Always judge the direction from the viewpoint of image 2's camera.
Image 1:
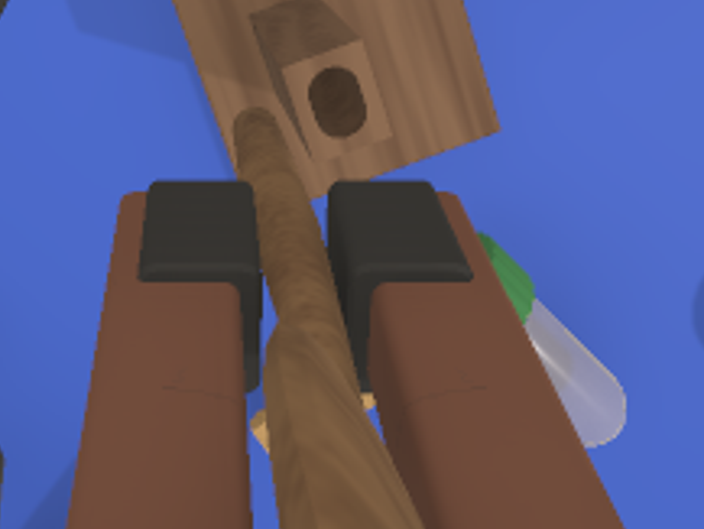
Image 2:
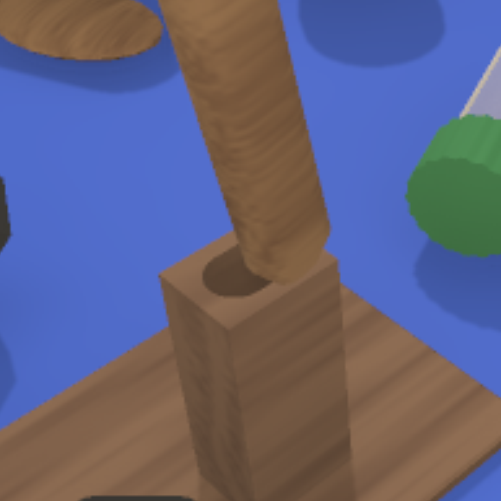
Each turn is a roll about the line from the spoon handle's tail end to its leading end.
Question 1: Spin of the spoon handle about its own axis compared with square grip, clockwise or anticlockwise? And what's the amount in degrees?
22.9° anticlockwise

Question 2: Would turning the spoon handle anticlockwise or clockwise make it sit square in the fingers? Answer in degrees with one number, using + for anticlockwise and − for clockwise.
-22.9
